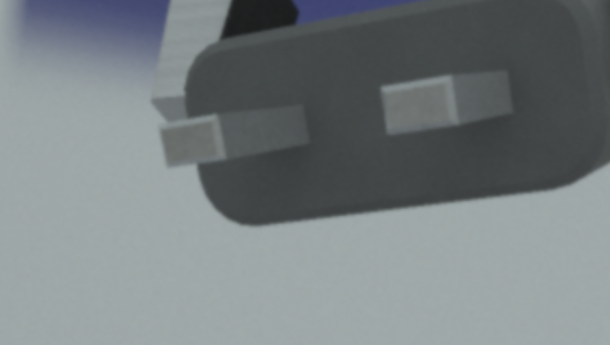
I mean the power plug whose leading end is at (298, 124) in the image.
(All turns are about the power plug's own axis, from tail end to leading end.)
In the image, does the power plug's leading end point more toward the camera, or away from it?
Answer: Toward
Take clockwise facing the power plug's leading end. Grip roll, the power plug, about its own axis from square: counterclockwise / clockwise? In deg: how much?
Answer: 4° counterclockwise
